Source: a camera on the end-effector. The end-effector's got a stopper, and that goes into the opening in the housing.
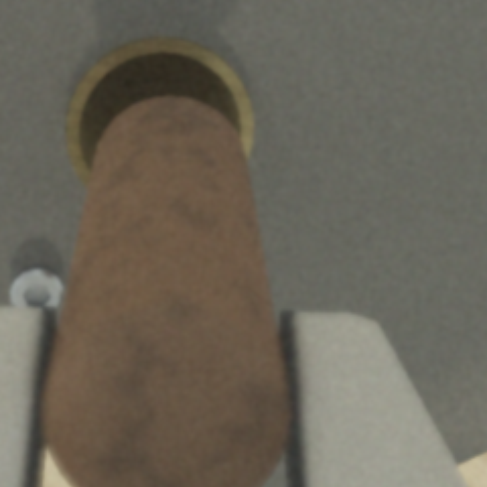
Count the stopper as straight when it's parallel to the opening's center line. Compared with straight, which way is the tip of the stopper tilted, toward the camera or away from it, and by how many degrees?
Toward the camera, 2°

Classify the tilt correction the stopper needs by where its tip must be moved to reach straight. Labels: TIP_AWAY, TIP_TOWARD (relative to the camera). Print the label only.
TIP_AWAY

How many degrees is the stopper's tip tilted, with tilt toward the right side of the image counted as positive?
6°

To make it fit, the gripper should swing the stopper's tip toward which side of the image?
Left

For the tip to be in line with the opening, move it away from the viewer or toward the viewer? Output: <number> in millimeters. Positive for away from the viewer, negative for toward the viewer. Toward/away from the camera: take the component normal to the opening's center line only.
-1

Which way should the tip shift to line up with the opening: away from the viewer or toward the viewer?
Toward
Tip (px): (170, 168)
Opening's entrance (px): (160, 130)
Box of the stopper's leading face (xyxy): [94, 96, 247, 239]
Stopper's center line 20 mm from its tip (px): (168, 276)
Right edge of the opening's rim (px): (239, 113)
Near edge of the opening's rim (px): (145, 53)
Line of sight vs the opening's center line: 22 degrees
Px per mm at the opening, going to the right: 9.5
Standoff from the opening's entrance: 7 mm
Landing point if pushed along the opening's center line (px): (165, 141)
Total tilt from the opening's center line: 6 degrees
